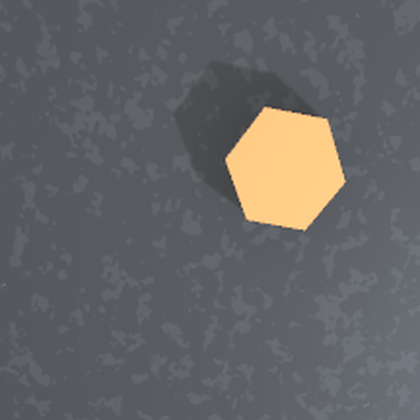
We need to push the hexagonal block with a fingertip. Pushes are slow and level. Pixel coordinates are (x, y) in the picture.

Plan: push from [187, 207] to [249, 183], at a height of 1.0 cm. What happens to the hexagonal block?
It slides along with almost no turn.

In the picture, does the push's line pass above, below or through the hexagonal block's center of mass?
Through it

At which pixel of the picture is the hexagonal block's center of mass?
[284, 168]
